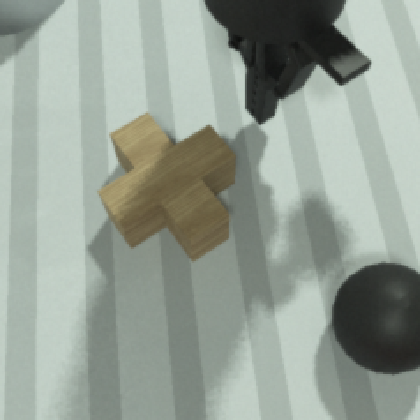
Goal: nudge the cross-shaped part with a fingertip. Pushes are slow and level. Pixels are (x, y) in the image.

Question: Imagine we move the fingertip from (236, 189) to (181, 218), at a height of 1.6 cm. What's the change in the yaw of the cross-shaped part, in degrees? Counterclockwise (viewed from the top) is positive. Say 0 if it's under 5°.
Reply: -22
